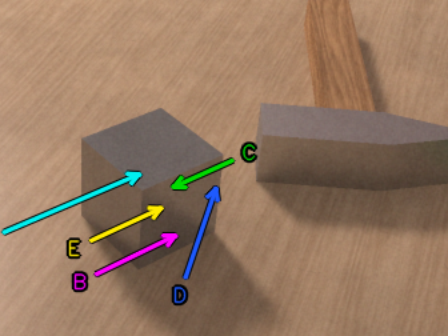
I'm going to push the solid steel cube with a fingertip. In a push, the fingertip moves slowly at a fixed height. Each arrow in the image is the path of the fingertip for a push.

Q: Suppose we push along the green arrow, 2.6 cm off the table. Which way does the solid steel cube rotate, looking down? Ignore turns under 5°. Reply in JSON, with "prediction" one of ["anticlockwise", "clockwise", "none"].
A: {"prediction": "clockwise"}
